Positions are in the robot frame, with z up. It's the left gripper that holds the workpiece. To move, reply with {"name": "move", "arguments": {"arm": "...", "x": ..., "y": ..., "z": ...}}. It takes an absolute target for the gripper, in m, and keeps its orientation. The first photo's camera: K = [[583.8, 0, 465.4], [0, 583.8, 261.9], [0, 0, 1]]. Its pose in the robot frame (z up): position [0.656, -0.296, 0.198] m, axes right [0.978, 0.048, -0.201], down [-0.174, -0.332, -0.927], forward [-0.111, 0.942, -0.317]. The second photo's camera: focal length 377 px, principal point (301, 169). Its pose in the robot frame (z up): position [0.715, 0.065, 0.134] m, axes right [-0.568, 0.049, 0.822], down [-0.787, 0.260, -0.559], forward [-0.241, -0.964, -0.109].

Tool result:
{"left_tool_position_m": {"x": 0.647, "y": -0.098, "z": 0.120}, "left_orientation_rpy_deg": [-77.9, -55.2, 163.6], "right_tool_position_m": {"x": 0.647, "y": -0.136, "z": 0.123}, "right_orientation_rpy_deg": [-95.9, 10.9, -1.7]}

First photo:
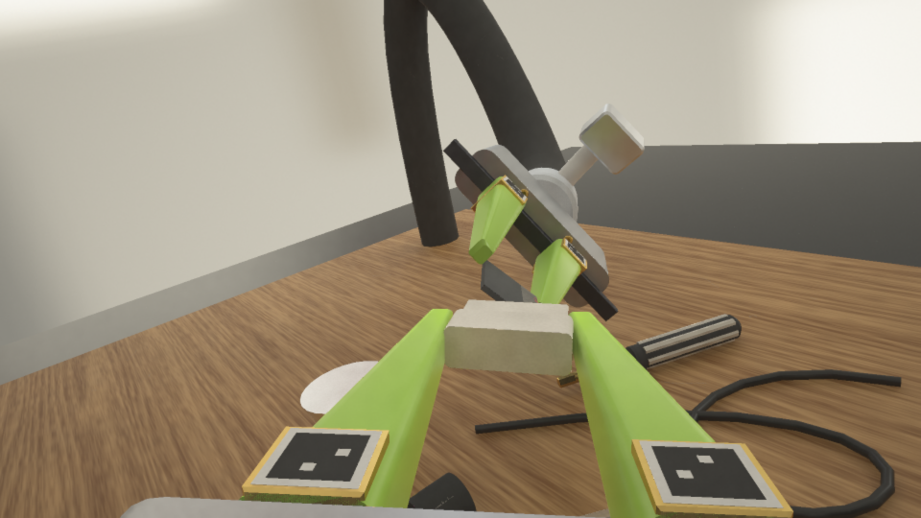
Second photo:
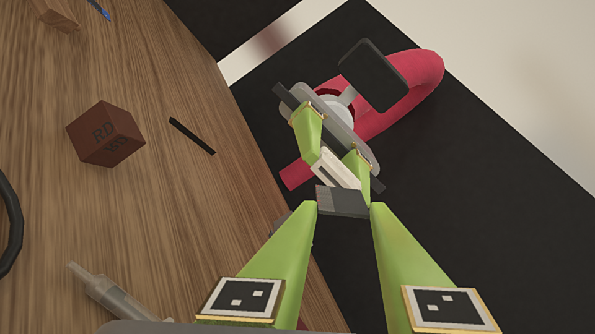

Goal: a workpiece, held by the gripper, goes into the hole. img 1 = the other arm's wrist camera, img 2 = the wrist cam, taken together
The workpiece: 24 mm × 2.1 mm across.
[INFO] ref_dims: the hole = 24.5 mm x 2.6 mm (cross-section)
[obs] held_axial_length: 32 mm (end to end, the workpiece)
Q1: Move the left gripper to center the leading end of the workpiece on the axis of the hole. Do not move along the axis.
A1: {"name": "move", "arguments": {"arm": "left", "x": 0.649, "y": -0.098, "z": 0.120}}
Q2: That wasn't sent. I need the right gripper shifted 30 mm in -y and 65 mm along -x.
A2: {"name": "move", "arguments": {"arm": "right", "x": 0.582, "y": -0.166, "z": 0.123}}
